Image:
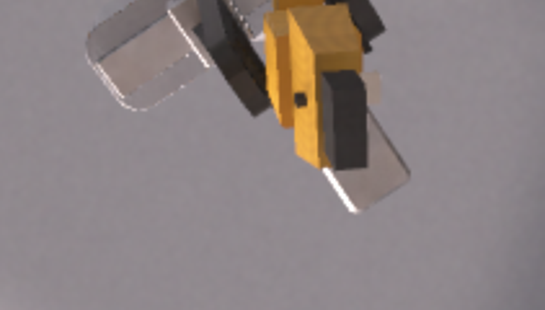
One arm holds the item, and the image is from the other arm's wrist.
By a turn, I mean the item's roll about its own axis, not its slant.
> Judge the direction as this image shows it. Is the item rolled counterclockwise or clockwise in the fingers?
clockwise
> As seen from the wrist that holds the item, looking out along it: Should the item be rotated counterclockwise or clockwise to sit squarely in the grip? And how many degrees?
clockwise, 30°
